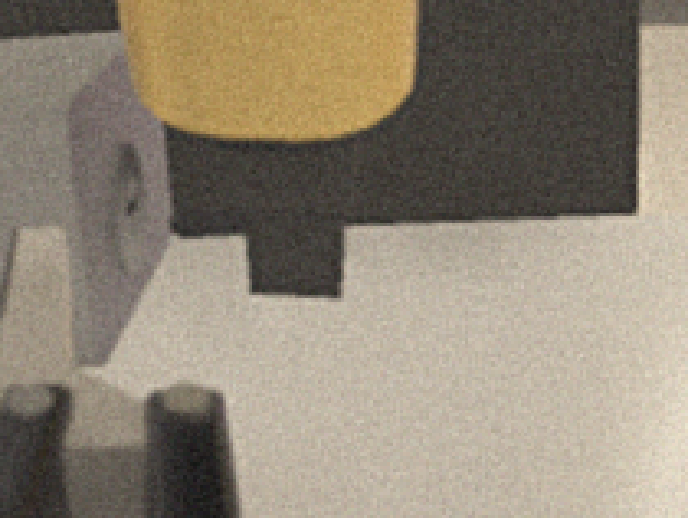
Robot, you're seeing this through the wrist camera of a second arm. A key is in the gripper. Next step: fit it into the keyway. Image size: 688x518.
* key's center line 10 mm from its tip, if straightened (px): (209, 222)
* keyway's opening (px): (132, 207)
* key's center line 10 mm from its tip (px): (210, 221)
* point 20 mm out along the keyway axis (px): (212, 204)
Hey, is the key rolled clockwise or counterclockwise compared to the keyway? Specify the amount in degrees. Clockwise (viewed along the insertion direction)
Hard to tell from this view: probably between 4° clockwise and 40° counterclockwise. A closer look or another angle would help.
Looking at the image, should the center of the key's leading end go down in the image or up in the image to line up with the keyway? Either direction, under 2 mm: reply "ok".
up
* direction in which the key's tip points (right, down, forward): [-0.99, 0.06, 0.14]
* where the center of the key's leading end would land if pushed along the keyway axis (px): (133, 225)
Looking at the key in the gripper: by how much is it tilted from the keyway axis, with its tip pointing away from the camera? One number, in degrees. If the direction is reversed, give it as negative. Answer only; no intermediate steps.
-6
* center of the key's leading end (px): (169, 224)
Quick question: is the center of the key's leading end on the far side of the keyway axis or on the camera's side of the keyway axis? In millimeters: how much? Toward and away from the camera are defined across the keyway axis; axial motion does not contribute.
Can't tell exactly from this view: probably between 10.0 mm to the camera's side and 5.0 mm to the far side. A closer look or another angle would help.
